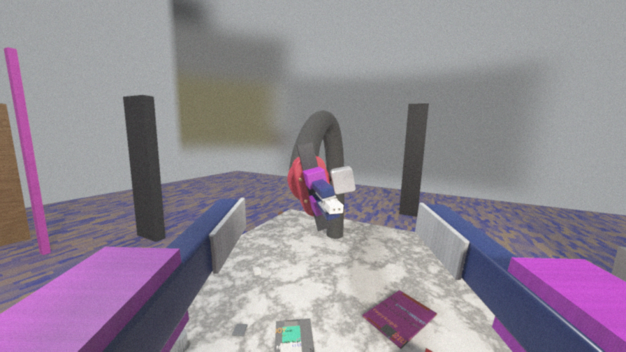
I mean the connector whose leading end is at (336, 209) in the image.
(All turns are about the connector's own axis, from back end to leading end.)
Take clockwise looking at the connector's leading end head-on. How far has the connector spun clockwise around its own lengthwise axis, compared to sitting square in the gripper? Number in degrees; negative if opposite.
15
